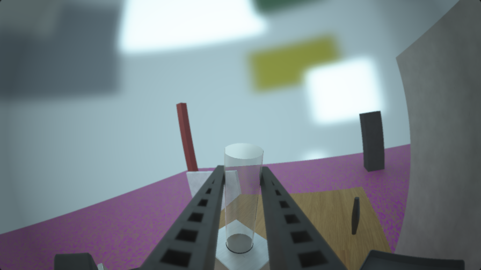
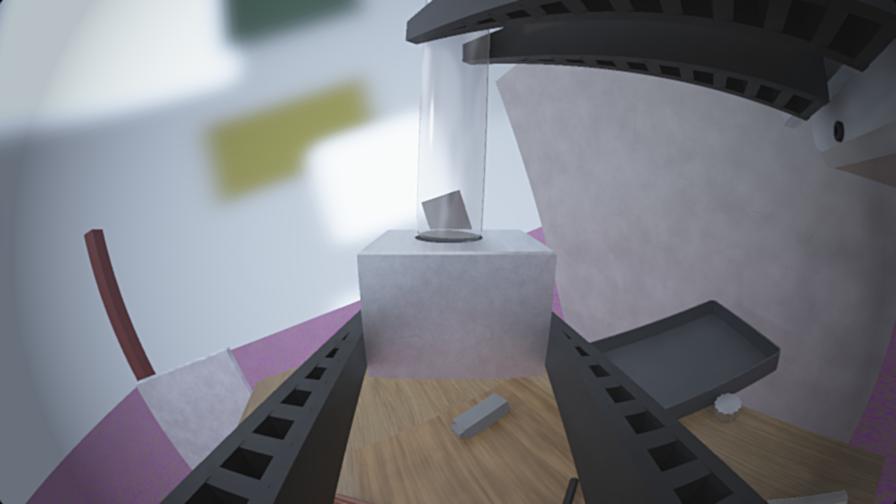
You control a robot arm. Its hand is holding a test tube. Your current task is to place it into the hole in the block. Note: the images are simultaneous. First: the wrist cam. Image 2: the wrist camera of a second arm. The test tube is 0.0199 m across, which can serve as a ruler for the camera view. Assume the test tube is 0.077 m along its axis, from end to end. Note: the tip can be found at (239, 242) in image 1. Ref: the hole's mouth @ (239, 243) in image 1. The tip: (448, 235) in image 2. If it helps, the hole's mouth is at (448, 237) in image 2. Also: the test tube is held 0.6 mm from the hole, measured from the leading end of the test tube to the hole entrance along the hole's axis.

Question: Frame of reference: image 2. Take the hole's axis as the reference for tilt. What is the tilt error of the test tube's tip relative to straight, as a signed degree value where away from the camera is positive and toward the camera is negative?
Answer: +2°
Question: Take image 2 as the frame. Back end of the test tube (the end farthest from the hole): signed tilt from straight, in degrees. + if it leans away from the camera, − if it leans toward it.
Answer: -2°
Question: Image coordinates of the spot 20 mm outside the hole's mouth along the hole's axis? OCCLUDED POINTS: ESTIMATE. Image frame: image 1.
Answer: (240, 225)
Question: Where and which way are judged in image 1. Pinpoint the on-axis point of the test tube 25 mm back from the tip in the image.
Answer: (240, 221)
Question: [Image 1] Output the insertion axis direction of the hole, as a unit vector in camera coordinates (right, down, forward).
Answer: [-0.03, 0.96, 0.27]
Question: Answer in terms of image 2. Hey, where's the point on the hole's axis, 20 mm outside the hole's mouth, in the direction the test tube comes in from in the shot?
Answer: (449, 169)
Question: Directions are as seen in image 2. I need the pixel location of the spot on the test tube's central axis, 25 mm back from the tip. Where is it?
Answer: (452, 150)
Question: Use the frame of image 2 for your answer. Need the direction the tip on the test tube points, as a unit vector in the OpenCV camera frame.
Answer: [-0.04, 0.97, 0.24]
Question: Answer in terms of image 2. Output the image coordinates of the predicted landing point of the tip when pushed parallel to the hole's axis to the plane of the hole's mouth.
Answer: (448, 237)
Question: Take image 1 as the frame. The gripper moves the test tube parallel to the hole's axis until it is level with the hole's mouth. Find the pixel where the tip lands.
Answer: (239, 243)
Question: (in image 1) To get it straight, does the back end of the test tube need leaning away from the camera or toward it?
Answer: Away from the camera
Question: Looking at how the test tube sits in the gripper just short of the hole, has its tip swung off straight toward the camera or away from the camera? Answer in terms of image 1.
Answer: Its tip has swung 3° away from the camera.
